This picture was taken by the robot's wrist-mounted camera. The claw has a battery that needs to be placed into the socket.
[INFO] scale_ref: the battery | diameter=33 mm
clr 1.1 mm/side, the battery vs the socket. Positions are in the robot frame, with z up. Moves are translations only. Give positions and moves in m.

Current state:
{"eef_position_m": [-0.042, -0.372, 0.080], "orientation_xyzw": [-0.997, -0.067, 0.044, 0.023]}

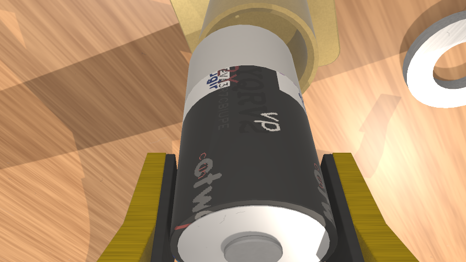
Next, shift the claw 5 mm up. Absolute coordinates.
[-0.042, -0.372, 0.085]
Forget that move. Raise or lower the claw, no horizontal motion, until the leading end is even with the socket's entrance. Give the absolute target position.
[-0.042, -0.372, 0.069]
